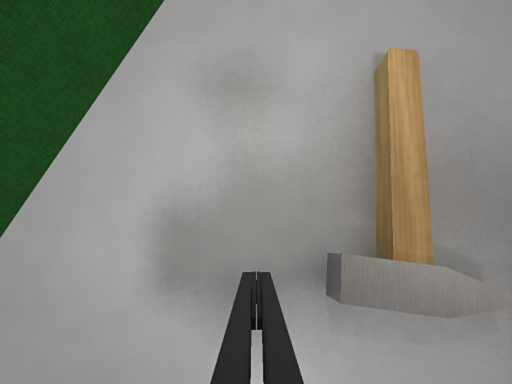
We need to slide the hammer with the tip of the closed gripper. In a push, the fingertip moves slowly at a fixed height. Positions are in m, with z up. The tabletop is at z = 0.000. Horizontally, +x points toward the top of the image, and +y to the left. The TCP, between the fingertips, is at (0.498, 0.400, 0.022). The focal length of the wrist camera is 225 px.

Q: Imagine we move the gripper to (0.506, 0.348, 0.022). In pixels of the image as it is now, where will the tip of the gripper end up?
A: (346, 262)

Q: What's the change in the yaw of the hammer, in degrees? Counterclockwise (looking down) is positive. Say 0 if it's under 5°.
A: 0

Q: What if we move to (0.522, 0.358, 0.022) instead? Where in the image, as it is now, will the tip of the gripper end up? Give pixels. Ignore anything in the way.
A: (326, 234)

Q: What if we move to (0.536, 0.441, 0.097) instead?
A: (118, 168)
